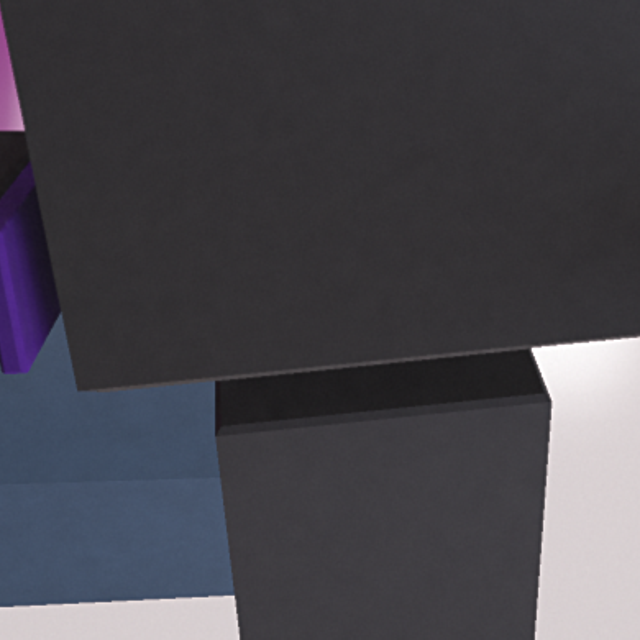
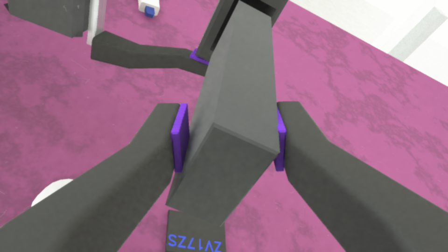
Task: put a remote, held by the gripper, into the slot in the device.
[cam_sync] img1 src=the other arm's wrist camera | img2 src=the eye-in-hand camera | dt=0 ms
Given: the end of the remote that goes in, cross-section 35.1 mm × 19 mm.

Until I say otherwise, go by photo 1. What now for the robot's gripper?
It's lined up and straight, so push it straight in.

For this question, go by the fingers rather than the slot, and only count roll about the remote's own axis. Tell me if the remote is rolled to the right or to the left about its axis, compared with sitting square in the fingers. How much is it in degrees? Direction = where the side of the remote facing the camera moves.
27 degrees right
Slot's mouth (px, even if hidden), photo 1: (371, 265)
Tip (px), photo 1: (375, 356)
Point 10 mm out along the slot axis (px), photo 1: (373, 341)
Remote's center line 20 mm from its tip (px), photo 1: (378, 489)
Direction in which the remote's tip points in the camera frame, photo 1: [-0.01, -0.86, -0.51]
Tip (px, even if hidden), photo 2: (239, 37)
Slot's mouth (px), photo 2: (241, 30)
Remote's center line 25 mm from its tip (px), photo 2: (237, 55)
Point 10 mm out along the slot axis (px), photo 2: (240, 36)
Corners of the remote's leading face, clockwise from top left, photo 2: (239, 1), (269, 17), (239, 68), (212, 55)
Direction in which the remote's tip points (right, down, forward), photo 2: [0.09, -0.58, 0.81]
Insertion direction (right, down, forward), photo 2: [0.10, -0.57, 0.82]
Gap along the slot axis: 11.8 mm
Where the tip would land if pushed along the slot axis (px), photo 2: (241, 29)
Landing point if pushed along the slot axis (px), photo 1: (371, 267)
